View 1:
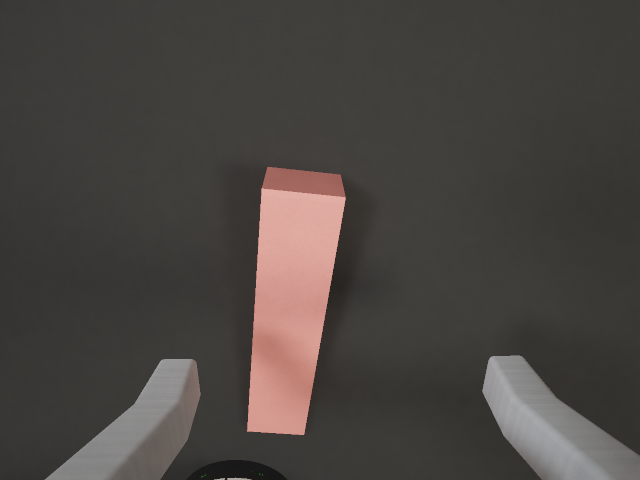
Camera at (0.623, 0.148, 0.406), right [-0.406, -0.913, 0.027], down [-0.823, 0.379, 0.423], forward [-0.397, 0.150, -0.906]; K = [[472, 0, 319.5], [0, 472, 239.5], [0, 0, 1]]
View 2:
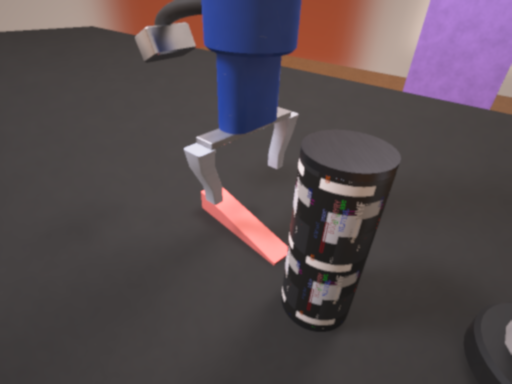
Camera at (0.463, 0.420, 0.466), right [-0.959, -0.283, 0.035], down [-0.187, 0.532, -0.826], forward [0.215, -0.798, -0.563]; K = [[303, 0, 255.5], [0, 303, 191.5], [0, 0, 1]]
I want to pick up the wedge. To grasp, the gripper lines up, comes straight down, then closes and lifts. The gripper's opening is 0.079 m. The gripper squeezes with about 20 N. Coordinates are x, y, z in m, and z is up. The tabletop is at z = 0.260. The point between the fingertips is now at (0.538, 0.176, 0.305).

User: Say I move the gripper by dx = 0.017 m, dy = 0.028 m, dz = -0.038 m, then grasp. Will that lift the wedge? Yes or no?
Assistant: Yes

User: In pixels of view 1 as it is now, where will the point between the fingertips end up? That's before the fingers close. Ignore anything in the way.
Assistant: (241, 291)

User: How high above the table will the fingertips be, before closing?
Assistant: 0.007 m

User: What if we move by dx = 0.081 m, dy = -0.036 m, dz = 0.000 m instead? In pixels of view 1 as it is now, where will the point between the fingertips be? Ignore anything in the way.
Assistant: (354, 21)

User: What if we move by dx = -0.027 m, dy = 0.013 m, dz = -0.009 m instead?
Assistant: (336, 433)
